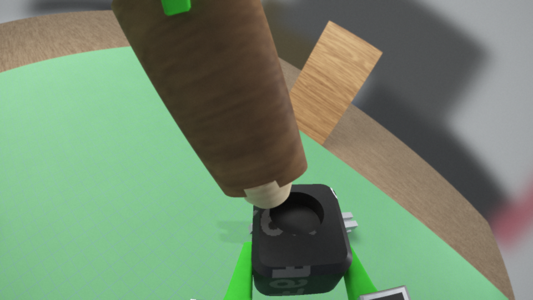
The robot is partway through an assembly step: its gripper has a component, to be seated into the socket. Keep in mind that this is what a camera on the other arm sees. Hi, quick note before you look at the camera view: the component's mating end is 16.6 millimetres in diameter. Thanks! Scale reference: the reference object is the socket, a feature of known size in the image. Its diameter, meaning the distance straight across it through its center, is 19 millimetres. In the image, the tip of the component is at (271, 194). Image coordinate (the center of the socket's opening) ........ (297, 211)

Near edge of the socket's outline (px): (295, 234)
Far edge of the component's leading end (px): (274, 182)
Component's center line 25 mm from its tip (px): (239, 128)
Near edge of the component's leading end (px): (269, 208)
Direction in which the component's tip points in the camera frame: [0.36, 0.81, 0.46]
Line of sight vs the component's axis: 52°
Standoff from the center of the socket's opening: 0.007 m
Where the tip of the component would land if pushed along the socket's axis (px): (271, 209)
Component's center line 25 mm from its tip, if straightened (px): (273, 127)
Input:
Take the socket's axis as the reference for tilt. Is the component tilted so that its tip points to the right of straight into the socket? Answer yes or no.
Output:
yes
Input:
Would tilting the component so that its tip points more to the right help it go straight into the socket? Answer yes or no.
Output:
no
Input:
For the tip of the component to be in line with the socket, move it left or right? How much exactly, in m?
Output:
0.009 m right
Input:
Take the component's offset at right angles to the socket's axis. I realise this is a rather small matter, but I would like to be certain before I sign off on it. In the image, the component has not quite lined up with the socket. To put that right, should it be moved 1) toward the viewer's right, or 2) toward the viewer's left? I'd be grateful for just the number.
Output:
1
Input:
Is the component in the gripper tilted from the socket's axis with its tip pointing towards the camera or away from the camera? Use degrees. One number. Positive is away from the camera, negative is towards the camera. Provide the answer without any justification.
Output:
-4
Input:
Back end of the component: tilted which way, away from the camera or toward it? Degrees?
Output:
Away from the camera, 4°
